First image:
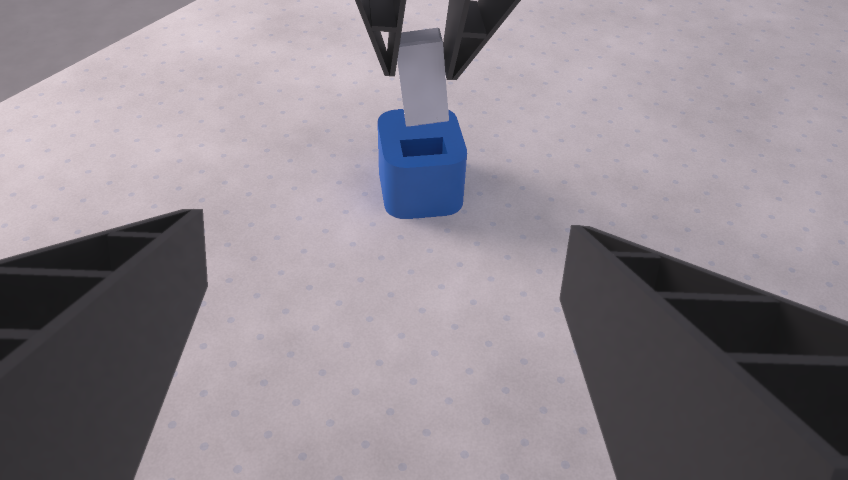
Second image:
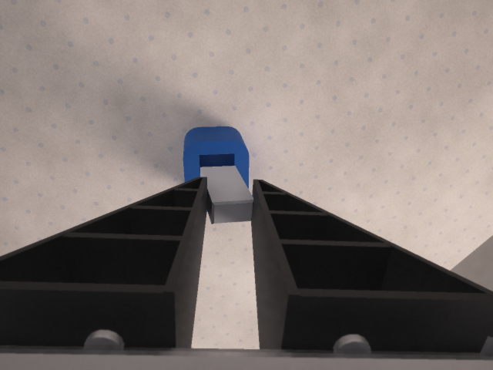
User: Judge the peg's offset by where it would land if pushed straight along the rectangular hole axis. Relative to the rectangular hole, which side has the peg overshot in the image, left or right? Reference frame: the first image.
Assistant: Right

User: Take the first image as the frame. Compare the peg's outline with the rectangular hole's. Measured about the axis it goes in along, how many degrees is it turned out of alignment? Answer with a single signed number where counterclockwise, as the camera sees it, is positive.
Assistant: -3 degrees

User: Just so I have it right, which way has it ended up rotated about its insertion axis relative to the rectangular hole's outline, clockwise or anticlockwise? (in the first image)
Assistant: Clockwise

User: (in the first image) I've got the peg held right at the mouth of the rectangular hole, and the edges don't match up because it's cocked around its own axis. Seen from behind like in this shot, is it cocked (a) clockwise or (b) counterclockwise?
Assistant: a

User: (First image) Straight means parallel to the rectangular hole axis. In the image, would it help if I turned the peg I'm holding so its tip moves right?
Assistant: No
